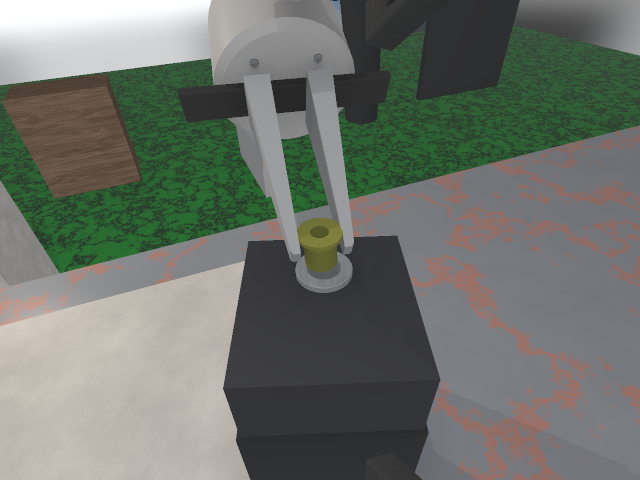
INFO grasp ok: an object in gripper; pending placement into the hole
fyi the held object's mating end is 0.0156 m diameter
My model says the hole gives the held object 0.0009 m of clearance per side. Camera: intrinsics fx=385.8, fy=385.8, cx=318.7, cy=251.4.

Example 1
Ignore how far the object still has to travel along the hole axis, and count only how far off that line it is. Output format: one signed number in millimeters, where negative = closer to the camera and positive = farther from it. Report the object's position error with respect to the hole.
-4
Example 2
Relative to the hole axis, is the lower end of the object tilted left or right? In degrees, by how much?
Right, 1°
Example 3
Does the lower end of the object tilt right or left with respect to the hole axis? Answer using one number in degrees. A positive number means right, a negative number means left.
1
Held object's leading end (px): (321, 260)
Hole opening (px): (323, 267)
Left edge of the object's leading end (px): (304, 261)
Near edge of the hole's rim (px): (324, 279)
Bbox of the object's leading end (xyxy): [305, 249, 337, 272]
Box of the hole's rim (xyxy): [306, 256, 341, 279]
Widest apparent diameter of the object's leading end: 32 px
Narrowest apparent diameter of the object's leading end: 22 px
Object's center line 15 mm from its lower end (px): (319, 237)
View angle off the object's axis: 46°
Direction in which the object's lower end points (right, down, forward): [0.04, 0.74, 0.67]
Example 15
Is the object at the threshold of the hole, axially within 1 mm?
No
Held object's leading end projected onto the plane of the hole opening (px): (321, 273)
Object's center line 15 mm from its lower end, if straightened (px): (320, 236)
